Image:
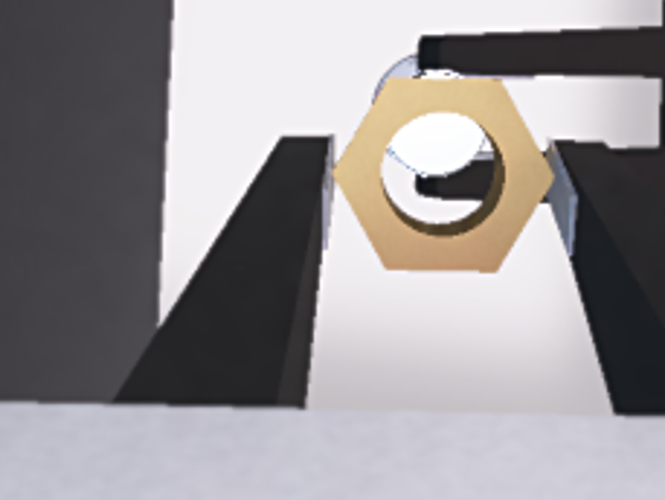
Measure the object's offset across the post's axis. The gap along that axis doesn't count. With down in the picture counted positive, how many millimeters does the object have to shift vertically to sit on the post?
-6.1 mm
